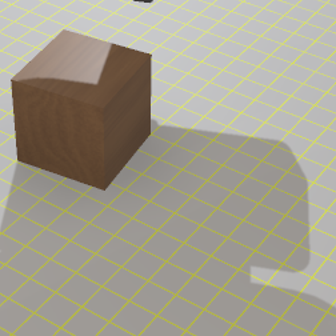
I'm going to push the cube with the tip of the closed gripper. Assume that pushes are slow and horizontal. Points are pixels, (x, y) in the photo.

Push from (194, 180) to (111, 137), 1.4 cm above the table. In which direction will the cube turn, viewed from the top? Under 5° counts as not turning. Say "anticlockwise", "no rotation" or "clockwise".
no rotation
